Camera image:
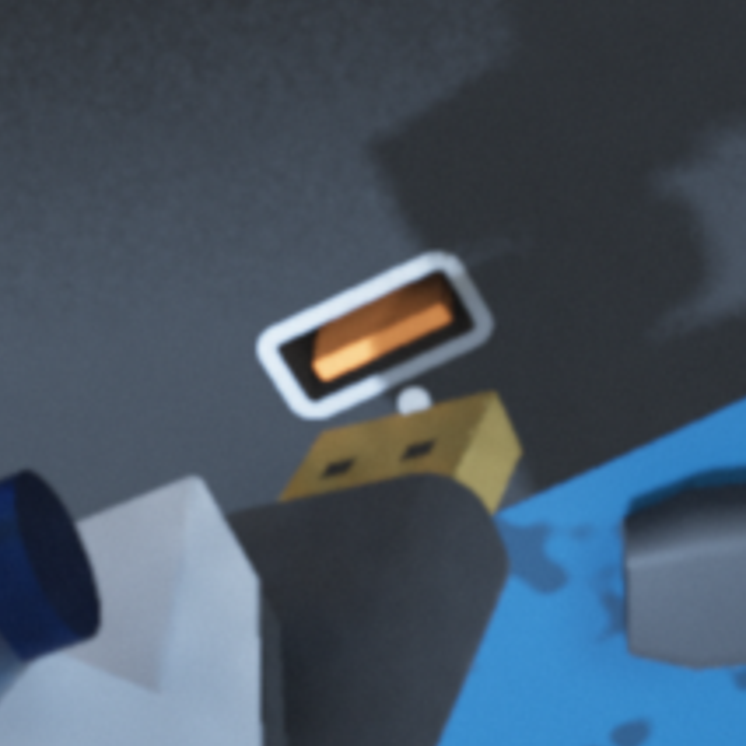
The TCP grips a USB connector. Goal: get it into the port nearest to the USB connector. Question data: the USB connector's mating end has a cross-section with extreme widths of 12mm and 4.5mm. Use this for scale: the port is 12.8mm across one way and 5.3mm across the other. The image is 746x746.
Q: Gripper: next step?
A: Tilt the USB connector's rear end 15 degrees right and 2 degrees closer to the camera, pivoting on its tip. Twist it 5 degrees counterclockwise, as seen from its rear end. Shift the USB connector 3.2 mm left and 1.5 mm closer to the camera. Then slide it straight in.
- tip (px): (419, 441)
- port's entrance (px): (374, 337)
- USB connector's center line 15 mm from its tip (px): (342, 583)
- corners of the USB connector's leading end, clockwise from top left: (319, 430), (495, 388), (523, 451), (348, 490)
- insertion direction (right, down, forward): [0.11, -0.28, 0.95]
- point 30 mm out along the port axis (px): (351, 605)
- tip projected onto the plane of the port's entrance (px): (422, 360)
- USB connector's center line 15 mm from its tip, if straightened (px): (415, 583)
